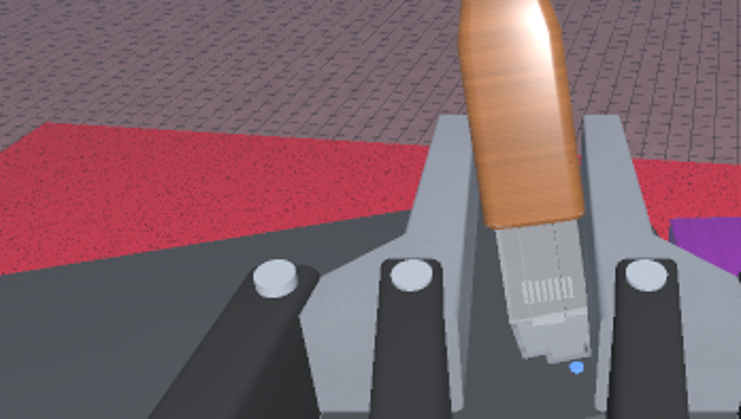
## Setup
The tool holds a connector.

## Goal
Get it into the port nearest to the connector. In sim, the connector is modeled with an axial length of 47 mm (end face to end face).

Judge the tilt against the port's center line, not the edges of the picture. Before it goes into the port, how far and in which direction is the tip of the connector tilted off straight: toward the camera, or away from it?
17° toward the camera
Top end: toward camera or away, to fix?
toward
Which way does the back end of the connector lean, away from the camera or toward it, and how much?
Away from the camera, 17 degrees.
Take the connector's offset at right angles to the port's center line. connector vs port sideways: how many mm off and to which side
2 mm, left
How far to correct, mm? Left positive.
-2 mm
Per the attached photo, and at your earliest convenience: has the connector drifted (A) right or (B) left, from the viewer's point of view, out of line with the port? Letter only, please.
B
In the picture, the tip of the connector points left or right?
right
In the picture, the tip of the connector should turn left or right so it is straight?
left
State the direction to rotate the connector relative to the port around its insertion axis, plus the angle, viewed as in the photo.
counterclockwise, 14°
